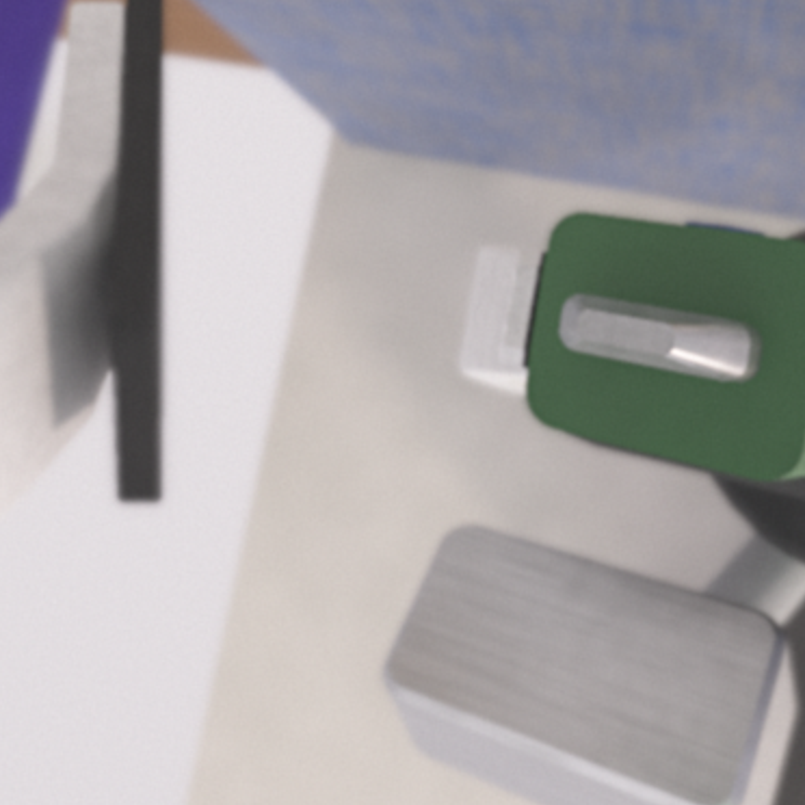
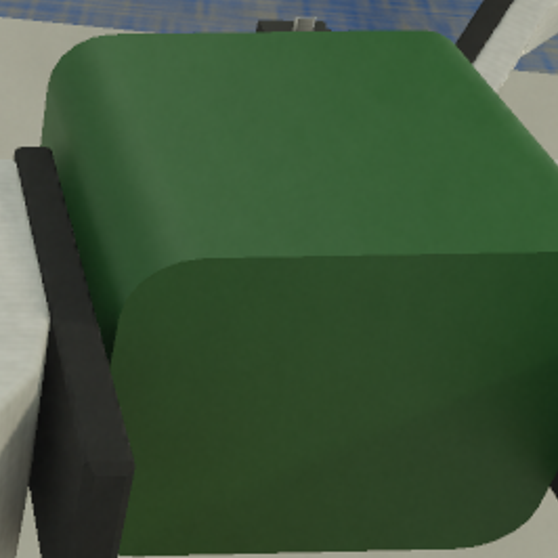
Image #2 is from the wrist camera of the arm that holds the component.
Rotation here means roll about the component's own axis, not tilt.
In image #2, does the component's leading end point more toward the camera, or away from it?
Away
